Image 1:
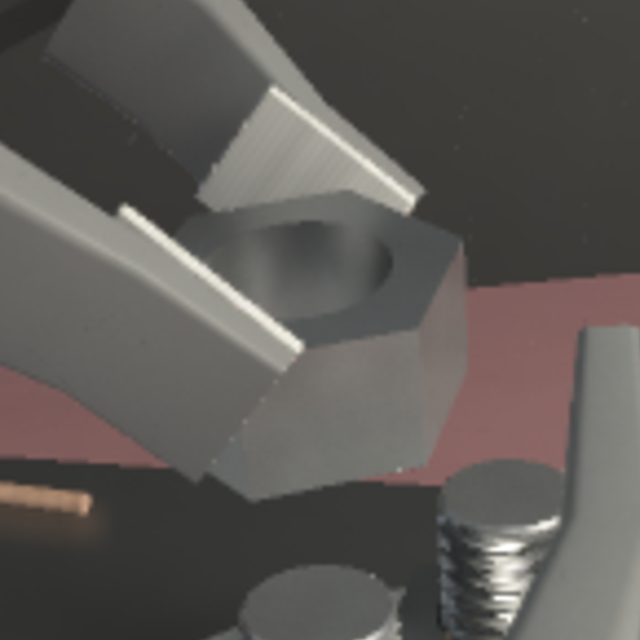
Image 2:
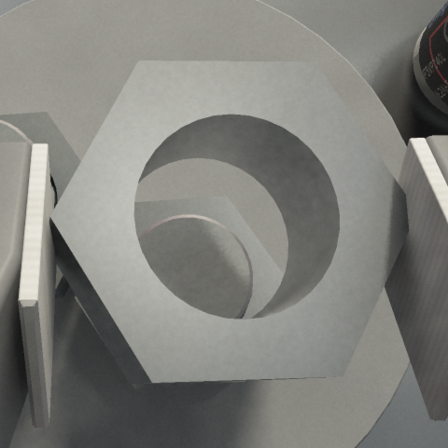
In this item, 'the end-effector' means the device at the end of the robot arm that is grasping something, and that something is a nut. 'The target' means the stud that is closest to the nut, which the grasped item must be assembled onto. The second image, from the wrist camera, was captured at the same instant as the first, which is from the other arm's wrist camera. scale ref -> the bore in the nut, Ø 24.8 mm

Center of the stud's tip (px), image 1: [317, 606]
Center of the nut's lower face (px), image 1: [309, 400]
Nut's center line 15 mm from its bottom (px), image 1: [298, 304]
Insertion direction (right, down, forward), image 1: [-0.01, 0.88, 0.48]
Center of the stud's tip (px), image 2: [188, 276]
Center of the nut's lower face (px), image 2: [202, 242]
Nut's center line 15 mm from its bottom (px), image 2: [227, 222]
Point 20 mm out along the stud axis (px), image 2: [196, 262]
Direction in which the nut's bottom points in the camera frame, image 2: [-0.10, 0.22, 0.97]
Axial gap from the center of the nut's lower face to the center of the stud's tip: 33.7 mm
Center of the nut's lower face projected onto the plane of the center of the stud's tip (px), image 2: [188, 271]
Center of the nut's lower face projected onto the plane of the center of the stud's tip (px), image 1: [324, 607]
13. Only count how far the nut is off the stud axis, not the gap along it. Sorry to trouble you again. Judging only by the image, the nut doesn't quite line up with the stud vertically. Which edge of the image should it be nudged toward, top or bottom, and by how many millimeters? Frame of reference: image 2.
Bottom, 1.0 mm
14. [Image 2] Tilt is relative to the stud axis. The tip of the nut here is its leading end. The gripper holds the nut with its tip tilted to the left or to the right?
The tip is tilted to the left.
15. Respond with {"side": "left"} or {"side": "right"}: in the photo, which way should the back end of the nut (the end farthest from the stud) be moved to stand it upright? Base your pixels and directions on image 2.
{"side": "left"}
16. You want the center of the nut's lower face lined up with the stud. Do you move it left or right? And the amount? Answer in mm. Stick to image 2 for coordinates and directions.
0.1 mm right
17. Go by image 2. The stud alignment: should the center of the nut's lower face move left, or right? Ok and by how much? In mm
0.1 mm right
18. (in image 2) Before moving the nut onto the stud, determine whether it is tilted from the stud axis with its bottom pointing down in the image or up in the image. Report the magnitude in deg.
1° down
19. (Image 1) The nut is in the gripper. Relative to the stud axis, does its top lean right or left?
Left
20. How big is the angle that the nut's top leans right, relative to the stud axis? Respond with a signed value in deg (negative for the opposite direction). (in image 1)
-2
